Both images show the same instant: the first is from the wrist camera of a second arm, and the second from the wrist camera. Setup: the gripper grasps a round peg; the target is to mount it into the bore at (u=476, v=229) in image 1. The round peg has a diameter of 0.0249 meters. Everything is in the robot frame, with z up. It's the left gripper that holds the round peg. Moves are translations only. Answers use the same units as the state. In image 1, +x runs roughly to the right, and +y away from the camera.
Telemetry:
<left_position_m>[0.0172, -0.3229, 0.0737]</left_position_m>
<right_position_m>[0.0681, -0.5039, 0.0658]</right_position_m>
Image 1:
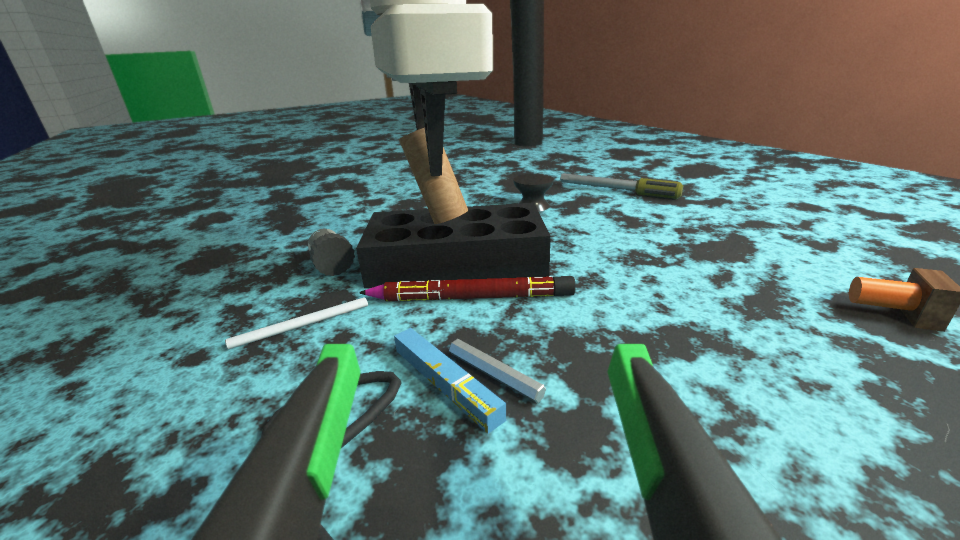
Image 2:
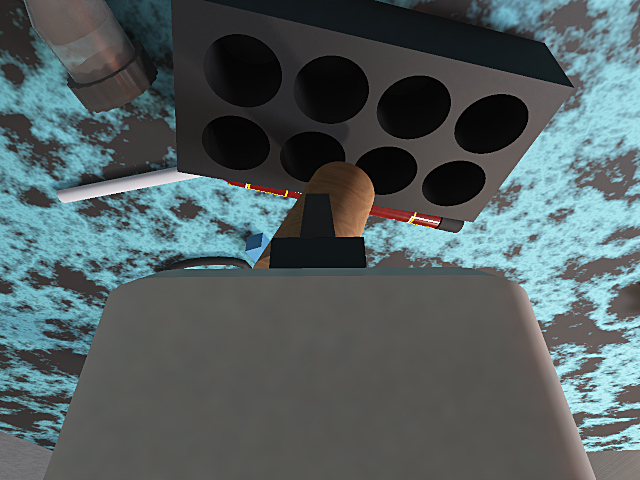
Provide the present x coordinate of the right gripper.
0.0681
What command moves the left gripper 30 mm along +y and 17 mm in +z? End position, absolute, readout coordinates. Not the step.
[0.0172, -0.2929, 0.0907]
